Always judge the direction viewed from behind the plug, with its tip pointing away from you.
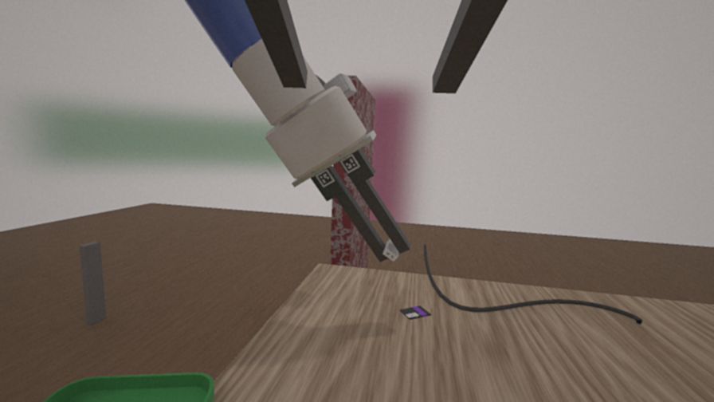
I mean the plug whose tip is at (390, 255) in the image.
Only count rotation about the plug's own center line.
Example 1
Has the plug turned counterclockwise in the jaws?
No
